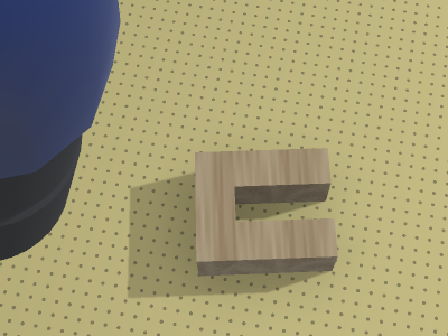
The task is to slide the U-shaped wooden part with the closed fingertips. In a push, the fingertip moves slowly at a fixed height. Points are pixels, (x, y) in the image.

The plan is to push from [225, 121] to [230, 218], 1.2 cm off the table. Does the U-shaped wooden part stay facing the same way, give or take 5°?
No
